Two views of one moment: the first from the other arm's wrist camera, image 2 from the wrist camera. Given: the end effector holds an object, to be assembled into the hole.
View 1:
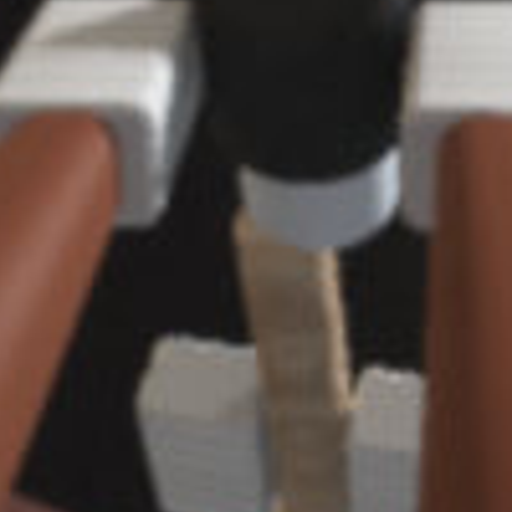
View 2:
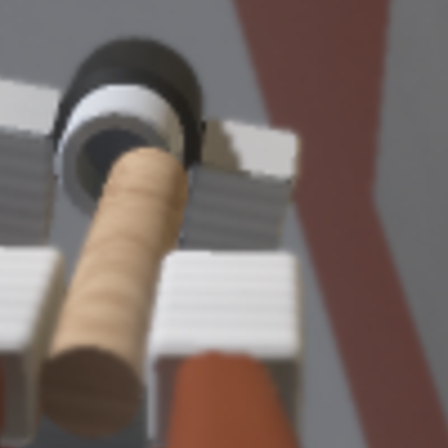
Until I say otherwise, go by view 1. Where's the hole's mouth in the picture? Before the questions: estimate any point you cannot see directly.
(321, 190)

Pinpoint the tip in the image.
(282, 225)

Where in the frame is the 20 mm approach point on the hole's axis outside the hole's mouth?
(335, 338)

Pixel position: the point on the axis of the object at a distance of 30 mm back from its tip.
(313, 444)

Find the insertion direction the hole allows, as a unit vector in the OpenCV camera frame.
[0.00, -0.70, -0.72]

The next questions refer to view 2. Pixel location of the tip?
(149, 186)

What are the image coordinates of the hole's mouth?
(116, 168)

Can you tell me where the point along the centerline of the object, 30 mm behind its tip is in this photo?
(105, 335)

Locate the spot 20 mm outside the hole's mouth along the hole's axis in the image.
(94, 242)

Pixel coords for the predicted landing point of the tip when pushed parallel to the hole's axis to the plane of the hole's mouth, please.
(153, 168)

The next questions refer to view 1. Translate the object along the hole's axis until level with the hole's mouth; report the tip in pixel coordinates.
(277, 183)

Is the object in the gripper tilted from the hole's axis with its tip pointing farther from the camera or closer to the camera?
farther

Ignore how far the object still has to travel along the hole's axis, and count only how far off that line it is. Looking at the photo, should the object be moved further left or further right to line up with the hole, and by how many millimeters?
Further right, 3.2 mm

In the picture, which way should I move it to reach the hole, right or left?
right

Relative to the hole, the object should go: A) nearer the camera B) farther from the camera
A

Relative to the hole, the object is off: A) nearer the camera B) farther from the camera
B
